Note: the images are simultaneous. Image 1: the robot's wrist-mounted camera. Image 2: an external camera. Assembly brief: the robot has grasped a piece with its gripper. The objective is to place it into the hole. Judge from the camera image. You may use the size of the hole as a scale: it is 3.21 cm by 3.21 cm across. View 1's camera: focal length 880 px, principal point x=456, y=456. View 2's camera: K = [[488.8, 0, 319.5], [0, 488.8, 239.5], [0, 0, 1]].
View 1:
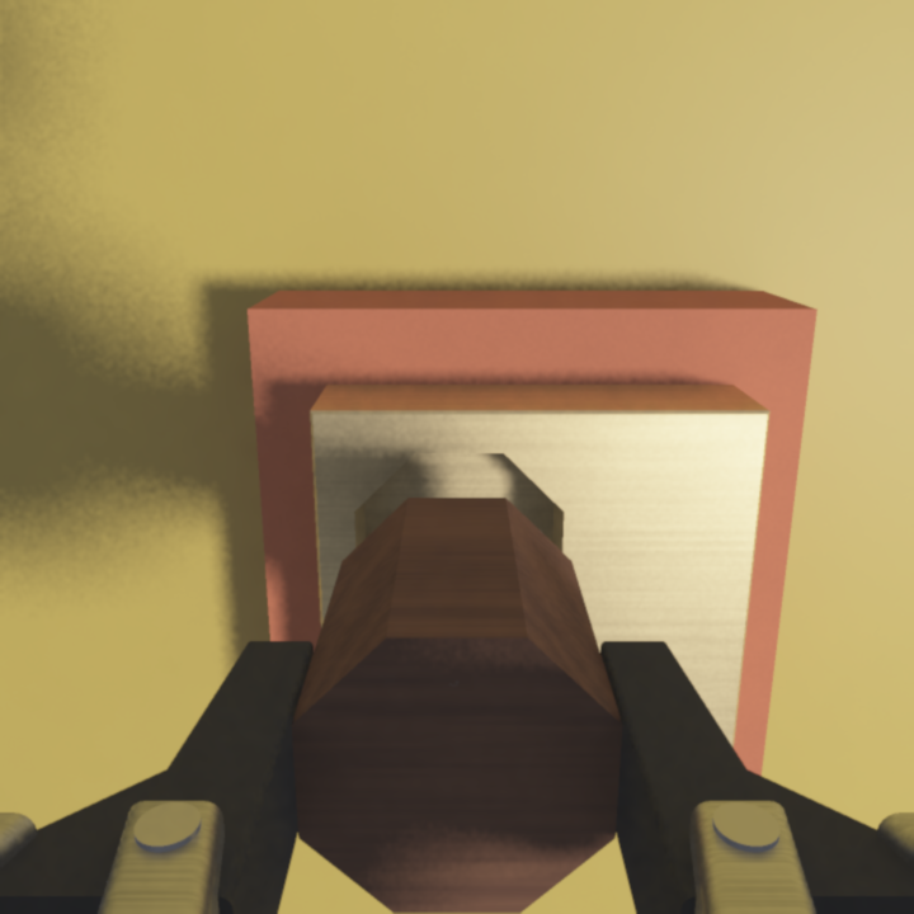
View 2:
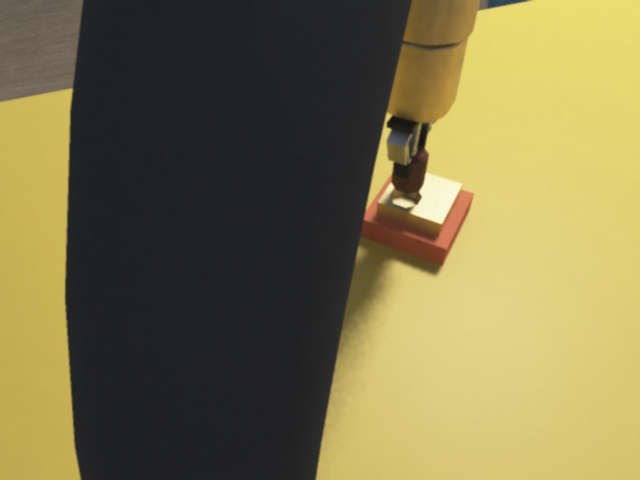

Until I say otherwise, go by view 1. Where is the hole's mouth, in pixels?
x=459, y=552
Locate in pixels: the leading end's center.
x=457, y=604
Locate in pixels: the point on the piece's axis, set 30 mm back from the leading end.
x=457, y=735
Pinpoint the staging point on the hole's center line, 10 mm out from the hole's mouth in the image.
x=459, y=579
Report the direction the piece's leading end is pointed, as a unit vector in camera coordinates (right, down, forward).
[0.00, -0.29, 0.96]
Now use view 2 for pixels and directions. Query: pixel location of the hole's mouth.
x=405, y=196
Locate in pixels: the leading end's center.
x=407, y=183
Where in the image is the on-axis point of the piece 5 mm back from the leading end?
x=408, y=179
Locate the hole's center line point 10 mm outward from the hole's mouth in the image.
x=406, y=188
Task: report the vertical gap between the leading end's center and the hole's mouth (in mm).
17.9 mm
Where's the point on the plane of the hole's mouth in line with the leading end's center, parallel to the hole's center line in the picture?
x=405, y=196
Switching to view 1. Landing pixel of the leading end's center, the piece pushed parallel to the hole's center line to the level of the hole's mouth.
x=457, y=552
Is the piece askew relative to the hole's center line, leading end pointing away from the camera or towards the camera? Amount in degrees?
Away, 0.1 deg
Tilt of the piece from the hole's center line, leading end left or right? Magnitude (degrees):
Left, 0.1 deg
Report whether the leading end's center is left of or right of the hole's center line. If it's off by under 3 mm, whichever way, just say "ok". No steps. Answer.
ok
